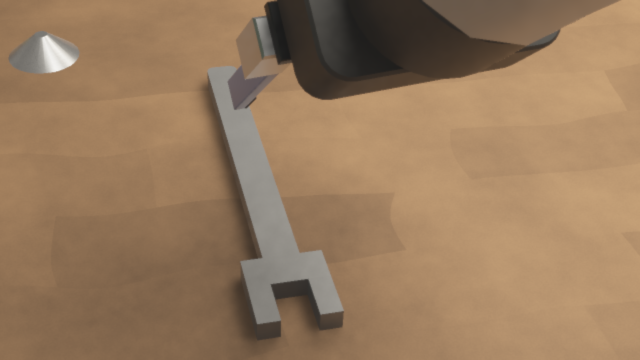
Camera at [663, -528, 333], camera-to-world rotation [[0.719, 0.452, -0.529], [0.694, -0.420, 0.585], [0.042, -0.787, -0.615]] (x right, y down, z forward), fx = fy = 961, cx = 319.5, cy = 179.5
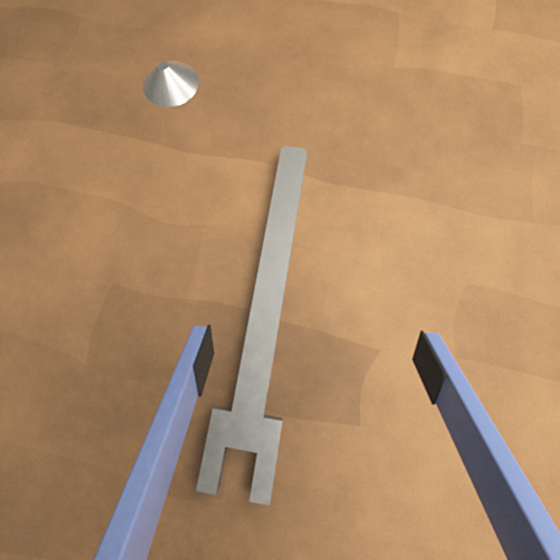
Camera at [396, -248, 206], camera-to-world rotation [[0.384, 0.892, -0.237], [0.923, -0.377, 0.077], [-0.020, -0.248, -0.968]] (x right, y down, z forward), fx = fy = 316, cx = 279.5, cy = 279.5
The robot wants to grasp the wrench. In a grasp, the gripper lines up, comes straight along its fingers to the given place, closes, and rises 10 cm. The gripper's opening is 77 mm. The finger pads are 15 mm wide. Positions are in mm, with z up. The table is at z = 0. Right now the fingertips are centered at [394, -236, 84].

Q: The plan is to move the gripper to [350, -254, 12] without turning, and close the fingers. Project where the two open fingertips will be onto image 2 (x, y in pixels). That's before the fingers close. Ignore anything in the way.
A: [187, 293] and [309, 296]

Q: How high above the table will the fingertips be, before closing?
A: 12 mm

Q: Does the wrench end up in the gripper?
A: Yes
